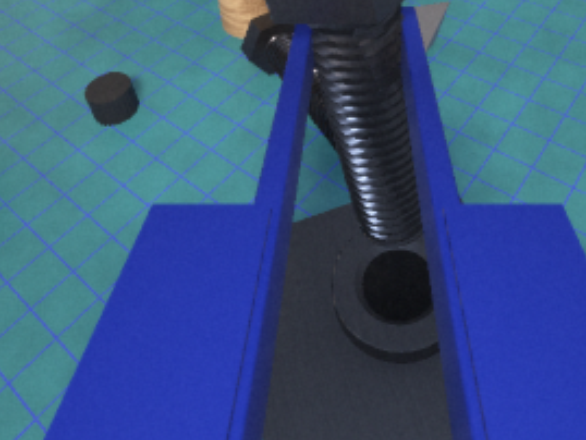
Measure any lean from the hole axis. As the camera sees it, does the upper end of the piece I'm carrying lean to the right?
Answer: No
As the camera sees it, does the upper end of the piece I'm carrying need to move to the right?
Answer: Yes
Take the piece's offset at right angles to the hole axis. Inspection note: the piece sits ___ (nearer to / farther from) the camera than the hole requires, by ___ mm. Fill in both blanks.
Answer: Farther from, 5.2 mm
